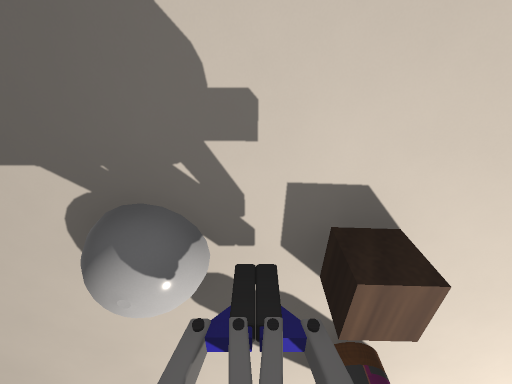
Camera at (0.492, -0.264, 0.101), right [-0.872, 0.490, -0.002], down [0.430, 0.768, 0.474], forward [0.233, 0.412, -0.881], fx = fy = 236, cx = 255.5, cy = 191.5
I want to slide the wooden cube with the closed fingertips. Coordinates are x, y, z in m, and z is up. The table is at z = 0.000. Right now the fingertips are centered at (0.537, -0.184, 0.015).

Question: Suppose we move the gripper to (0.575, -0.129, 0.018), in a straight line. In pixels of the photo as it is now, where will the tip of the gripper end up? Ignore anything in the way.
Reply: (245, 351)

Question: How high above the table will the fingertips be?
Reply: 0.018 m

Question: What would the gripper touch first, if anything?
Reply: Nothing
